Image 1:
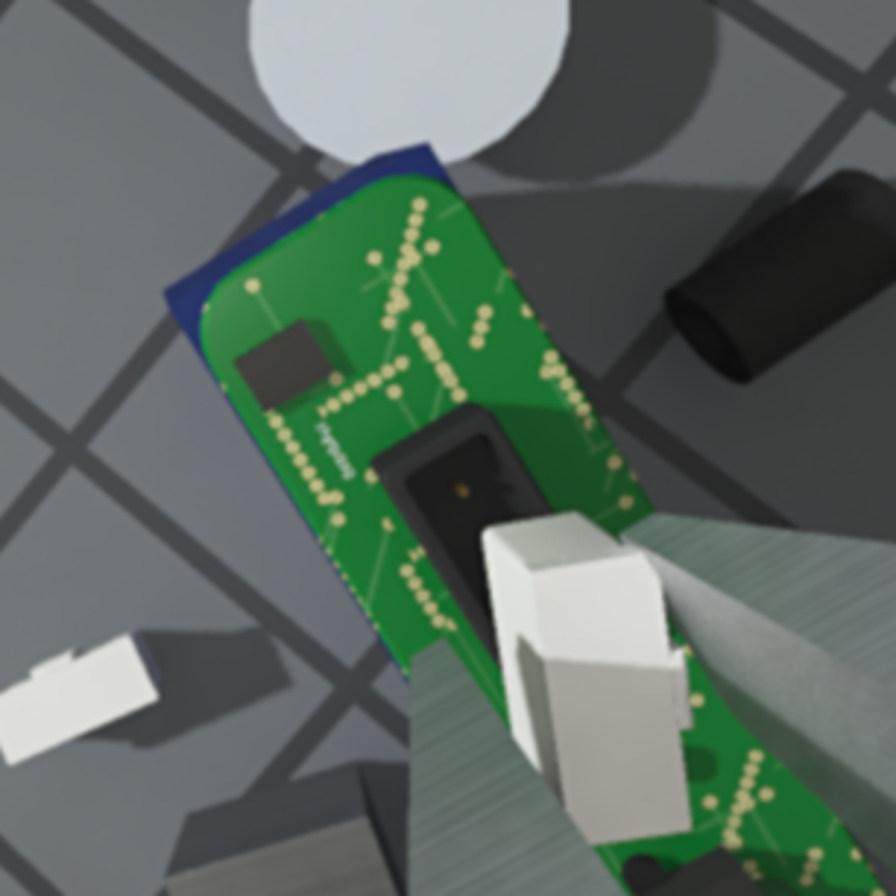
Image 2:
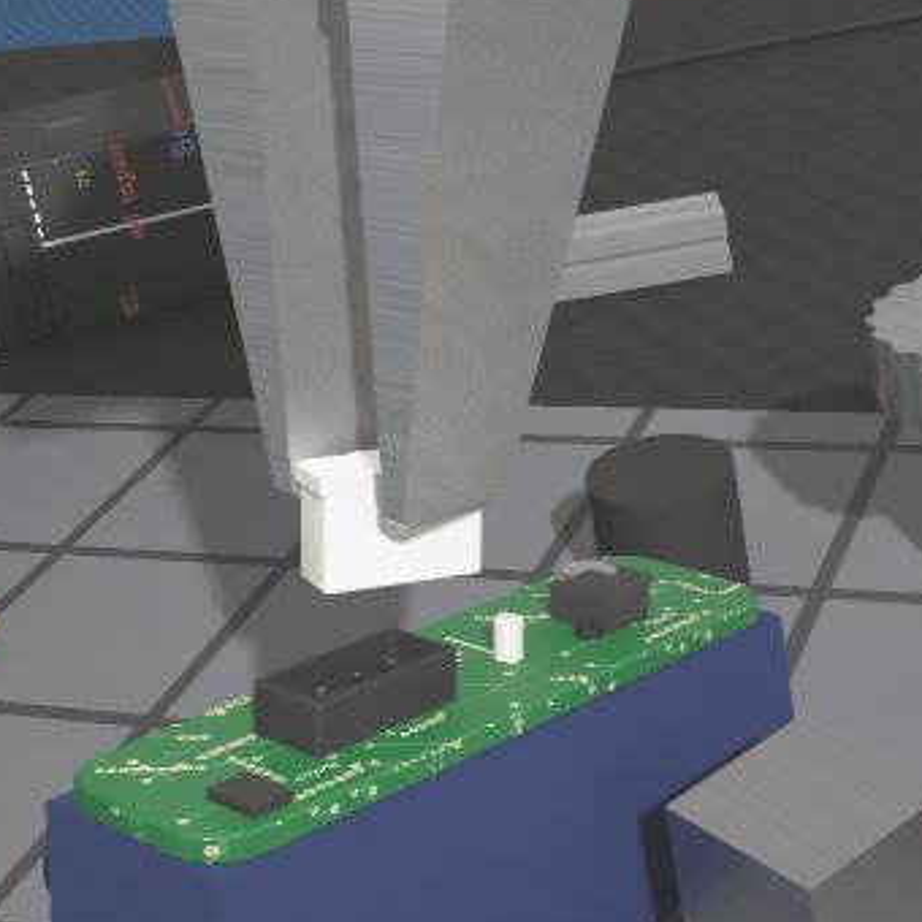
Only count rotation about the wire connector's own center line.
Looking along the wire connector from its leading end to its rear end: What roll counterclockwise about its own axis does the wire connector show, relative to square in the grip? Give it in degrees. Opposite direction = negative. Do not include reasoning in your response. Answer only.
+23
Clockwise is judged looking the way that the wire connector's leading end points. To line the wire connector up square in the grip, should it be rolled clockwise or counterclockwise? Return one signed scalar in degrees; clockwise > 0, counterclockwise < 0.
-23
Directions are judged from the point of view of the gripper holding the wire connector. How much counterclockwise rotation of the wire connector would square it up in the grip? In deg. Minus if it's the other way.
+23
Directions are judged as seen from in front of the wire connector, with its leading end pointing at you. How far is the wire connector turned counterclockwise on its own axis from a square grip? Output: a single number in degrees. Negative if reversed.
+23
